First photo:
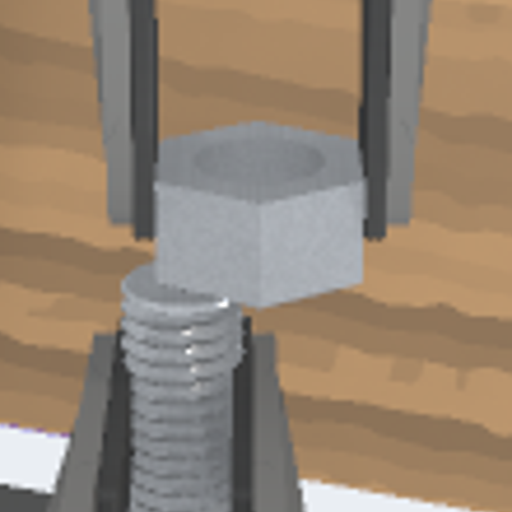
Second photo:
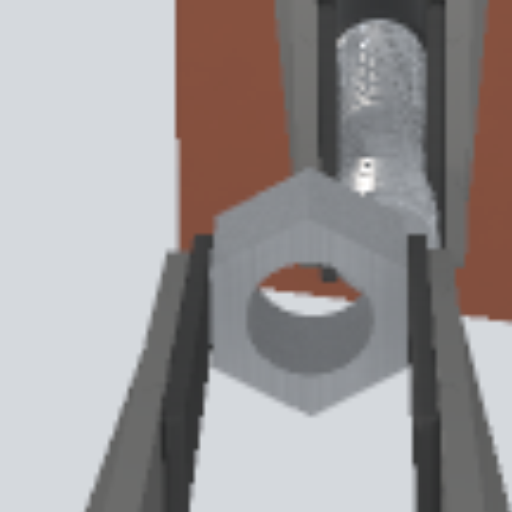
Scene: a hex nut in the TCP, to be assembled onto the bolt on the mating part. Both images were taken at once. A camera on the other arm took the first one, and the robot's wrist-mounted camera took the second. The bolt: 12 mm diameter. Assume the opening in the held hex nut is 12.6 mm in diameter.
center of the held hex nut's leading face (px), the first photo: (258, 260)
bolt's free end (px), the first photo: (182, 281)
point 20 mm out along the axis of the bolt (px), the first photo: (180, 82)
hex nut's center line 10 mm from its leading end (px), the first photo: (259, 161)
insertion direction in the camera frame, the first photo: [0.00, 0.97, 0.23]
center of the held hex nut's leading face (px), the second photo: (312, 262)
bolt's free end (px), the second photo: (383, 249)
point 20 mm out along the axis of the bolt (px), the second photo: (386, 364)
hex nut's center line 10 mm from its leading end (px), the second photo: (309, 318)
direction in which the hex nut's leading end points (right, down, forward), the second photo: [0.02, -0.31, 0.95]
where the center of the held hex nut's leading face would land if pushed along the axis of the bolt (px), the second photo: (312, 251)
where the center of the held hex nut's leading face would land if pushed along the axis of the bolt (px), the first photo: (258, 279)

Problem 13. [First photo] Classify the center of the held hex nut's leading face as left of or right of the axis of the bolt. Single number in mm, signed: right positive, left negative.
7.4
